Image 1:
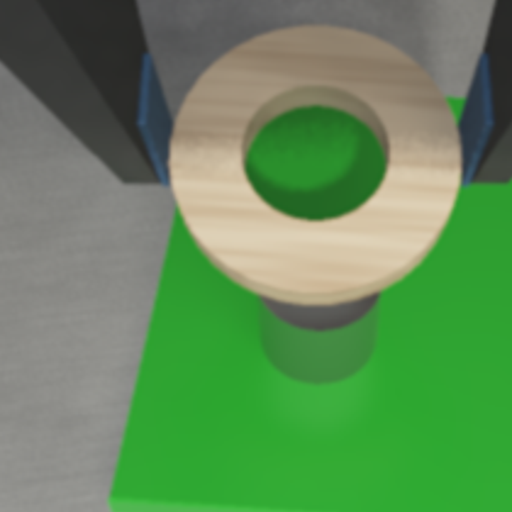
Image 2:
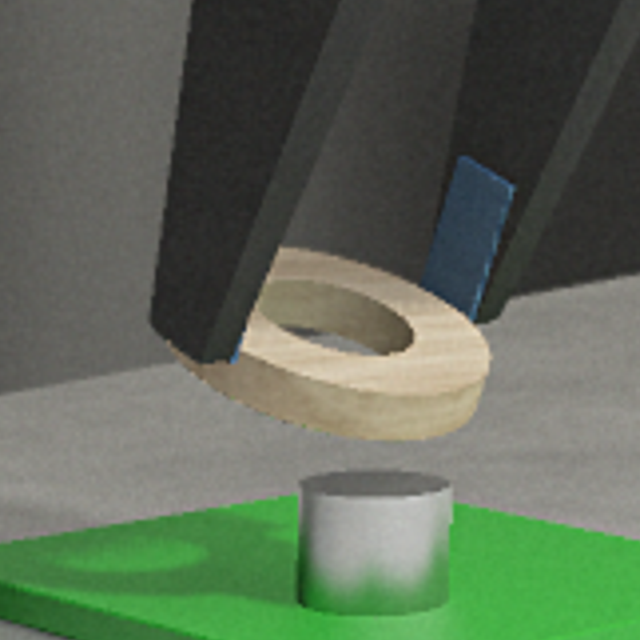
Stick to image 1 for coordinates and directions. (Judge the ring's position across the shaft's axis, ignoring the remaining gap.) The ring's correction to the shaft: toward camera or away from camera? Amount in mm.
Toward camera, 11.3 mm.
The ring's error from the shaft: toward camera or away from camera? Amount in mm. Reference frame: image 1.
Away from camera, 11.3 mm.
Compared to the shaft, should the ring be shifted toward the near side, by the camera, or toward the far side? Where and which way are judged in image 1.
Toward the near side, 11.3 mm.
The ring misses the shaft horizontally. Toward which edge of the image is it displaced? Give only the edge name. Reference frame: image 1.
left
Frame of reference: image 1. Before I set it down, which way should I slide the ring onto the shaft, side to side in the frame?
Right
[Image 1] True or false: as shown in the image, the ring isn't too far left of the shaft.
False
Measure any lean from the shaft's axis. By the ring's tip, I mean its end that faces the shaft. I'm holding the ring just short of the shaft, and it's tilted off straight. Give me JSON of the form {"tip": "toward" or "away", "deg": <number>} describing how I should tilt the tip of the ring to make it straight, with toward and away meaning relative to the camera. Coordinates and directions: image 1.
{"tip": "toward", "deg": 21}
